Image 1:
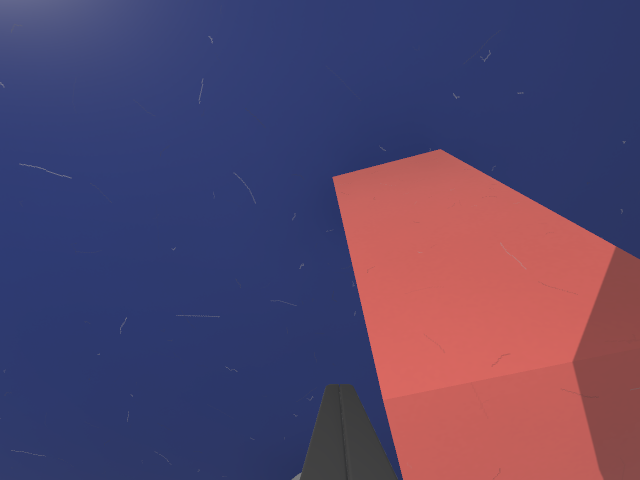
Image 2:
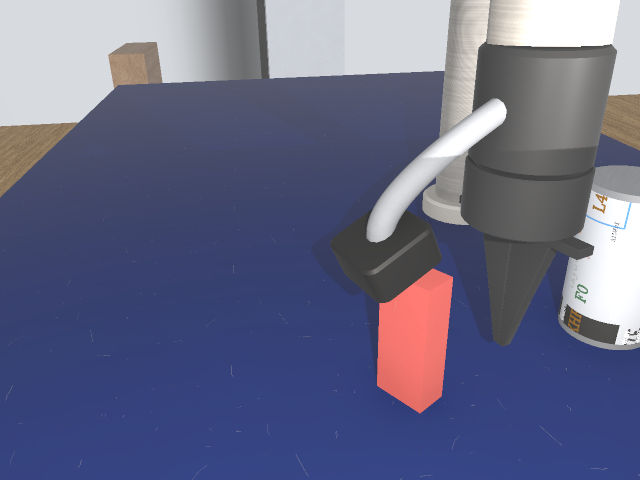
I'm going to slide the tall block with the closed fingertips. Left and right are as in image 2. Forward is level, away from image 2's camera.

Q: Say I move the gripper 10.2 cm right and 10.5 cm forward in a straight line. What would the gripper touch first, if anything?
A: The can
